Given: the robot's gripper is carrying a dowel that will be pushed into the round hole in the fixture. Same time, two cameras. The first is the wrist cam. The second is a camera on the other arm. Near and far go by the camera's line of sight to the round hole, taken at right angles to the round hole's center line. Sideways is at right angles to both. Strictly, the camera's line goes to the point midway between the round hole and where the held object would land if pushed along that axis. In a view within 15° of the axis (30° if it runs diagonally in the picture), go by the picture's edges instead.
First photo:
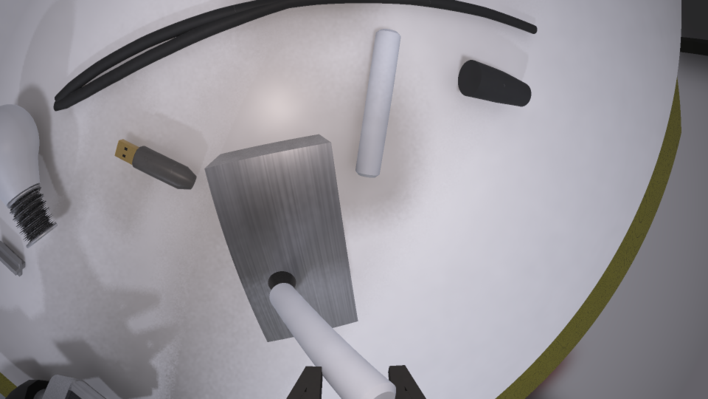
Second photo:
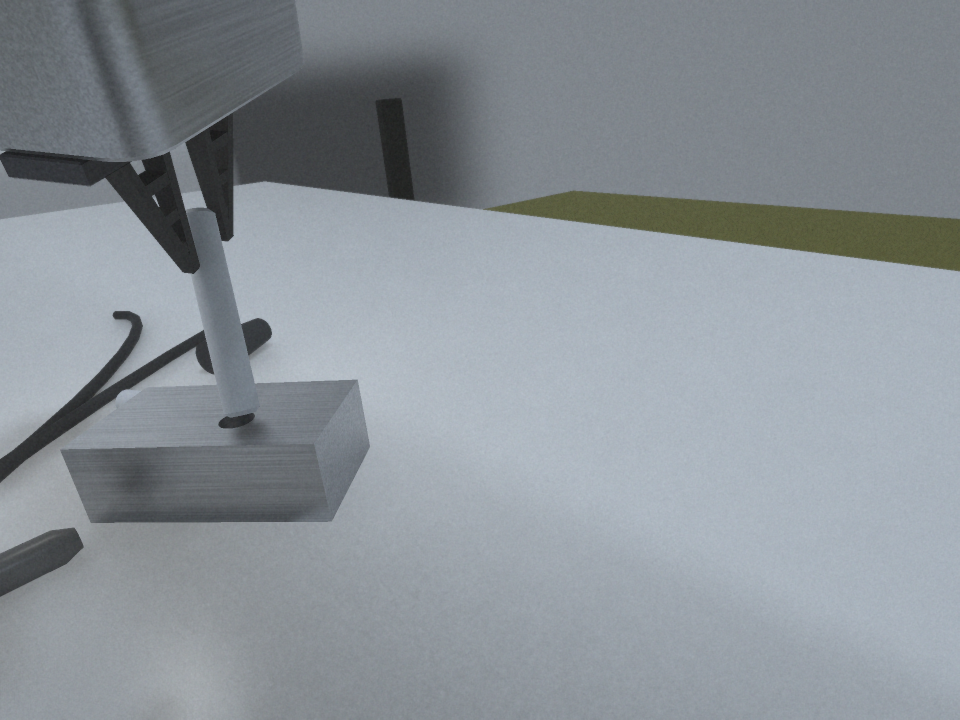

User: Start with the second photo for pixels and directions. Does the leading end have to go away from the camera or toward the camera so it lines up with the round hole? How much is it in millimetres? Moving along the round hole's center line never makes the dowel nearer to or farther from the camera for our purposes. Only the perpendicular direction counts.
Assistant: away, 3.3 mm

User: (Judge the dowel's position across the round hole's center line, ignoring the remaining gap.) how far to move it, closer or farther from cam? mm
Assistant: farther, 3.3 mm

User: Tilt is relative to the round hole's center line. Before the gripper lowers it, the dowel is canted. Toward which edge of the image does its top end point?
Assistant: Right

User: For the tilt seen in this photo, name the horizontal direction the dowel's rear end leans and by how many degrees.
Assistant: Right, 2°

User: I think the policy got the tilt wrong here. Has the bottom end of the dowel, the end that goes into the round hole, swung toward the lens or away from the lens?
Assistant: toward

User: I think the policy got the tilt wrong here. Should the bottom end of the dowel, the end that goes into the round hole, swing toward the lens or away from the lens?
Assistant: away
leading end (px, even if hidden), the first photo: (281, 294)
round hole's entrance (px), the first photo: (282, 282)
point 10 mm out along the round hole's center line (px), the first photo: (283, 296)
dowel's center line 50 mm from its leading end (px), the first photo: (335, 358)
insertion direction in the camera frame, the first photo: [-0.27, -0.32, 0.91]
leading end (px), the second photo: (243, 414)
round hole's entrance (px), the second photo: (236, 419)
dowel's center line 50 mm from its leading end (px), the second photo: (210, 275)
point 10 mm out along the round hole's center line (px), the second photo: (229, 395)
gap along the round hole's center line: 3.0 mm
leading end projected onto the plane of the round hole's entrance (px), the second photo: (245, 421)
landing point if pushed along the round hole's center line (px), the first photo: (281, 290)

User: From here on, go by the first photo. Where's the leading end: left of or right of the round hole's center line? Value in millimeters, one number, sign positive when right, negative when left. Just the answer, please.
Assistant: -0.6
